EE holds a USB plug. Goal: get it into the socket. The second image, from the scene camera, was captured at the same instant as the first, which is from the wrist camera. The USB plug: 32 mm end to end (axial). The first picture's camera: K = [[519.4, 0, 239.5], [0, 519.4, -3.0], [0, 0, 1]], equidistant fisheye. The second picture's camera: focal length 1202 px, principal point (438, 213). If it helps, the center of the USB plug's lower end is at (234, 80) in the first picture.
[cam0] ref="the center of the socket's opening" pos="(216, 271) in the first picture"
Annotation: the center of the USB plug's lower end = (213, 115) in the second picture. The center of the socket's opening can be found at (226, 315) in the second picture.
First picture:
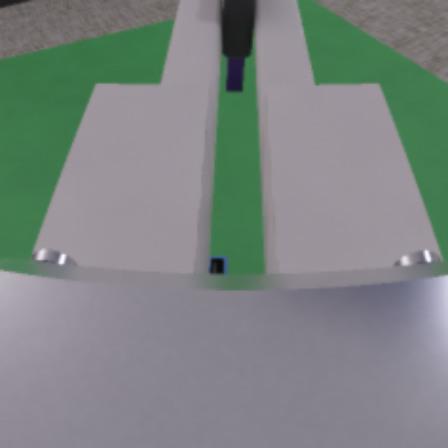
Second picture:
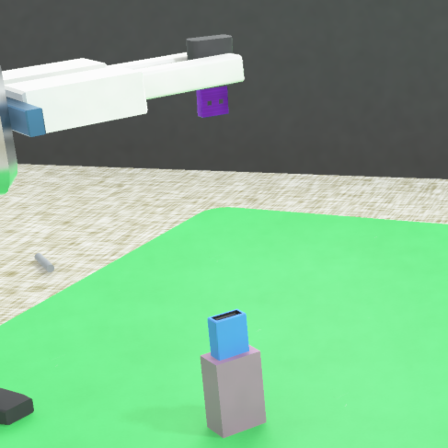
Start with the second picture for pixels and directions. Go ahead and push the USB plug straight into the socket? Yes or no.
No. Swing the USB plug's top 2.2° left, pivoting on its tip. Move the USB plug 2.2 mm left and 4.8 mm farther from the camera. Then slide it straight in.
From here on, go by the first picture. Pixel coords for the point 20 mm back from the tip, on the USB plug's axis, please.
(238, 14)
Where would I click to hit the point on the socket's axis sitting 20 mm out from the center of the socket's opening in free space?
(216, 239)
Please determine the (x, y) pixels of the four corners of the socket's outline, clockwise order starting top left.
(210, 258), (224, 258), (223, 284), (209, 284)
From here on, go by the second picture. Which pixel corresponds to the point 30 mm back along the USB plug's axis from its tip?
(209, 41)
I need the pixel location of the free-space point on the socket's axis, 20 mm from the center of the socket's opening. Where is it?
(222, 272)
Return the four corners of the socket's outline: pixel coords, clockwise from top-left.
(210, 317), (236, 309), (242, 313), (216, 320)
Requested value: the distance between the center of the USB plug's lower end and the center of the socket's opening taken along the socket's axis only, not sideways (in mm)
89.6 mm
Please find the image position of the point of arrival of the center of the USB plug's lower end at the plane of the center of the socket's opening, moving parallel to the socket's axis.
(232, 318)
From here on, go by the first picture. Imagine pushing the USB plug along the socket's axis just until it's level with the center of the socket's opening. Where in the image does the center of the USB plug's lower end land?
(230, 272)
